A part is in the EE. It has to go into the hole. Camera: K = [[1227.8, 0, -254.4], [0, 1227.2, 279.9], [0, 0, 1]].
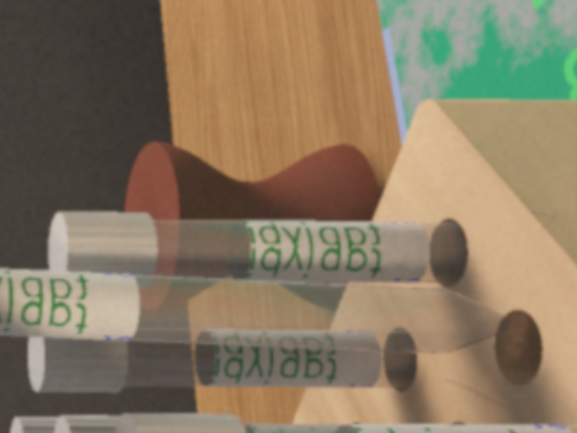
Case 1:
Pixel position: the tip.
(503, 323)

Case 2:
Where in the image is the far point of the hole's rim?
(494, 347)

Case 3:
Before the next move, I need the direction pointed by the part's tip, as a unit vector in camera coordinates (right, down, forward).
[1.00, 0.04, 0.01]

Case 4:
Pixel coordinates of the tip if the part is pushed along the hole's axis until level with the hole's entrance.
(504, 323)

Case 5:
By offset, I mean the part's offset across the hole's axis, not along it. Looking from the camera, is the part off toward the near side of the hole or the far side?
Far side

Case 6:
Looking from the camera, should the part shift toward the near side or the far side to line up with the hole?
Near side

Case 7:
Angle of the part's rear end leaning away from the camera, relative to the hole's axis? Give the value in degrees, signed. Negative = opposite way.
-1

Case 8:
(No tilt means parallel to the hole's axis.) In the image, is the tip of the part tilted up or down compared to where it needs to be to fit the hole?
down

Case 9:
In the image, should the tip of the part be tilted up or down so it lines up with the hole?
up
